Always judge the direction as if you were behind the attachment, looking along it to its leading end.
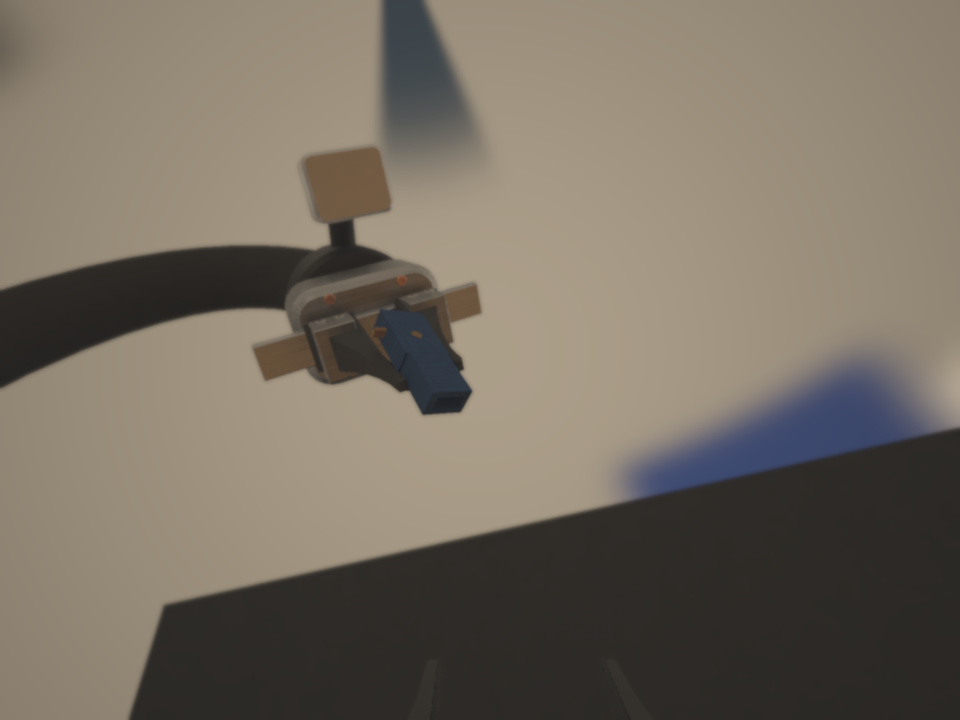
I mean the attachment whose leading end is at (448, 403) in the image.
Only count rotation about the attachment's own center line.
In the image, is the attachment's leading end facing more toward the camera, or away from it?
toward
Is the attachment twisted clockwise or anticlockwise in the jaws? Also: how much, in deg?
anticlockwise, 25°
